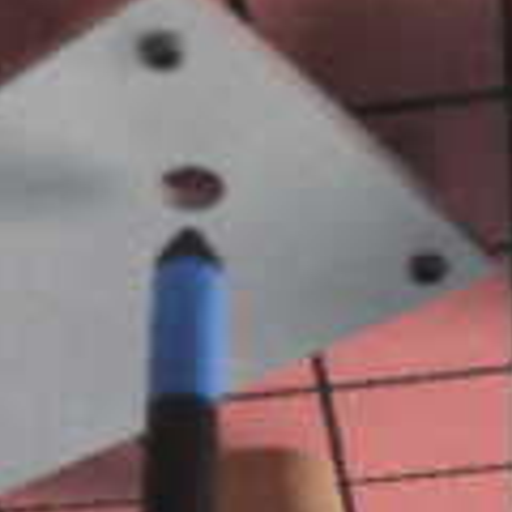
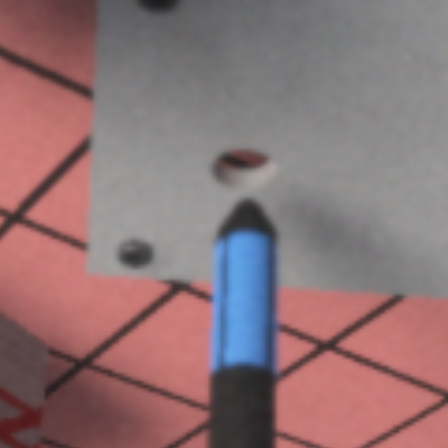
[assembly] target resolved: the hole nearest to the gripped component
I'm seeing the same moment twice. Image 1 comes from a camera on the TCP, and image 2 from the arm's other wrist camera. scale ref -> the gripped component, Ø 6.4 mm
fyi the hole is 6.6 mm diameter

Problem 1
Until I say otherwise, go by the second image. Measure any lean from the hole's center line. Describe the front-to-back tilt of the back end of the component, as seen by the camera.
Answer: Leaning away from the camera
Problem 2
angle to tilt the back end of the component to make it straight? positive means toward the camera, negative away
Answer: +3°
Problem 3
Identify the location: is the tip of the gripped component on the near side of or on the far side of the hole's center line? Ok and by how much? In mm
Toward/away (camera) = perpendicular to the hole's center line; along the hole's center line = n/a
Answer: 0 mm
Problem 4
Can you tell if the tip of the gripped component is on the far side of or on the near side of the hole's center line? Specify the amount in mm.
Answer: 0 mm
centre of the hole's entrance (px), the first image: (190, 189)
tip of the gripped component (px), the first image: (189, 234)
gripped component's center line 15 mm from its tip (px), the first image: (184, 365)
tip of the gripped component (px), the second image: (248, 204)
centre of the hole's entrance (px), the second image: (242, 169)
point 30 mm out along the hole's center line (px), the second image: (241, 422)
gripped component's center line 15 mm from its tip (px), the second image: (244, 332)
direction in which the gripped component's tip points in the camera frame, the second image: [0.05, -0.83, 0.56]
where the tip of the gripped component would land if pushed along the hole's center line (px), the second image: (248, 167)
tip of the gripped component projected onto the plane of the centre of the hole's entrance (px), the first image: (189, 193)
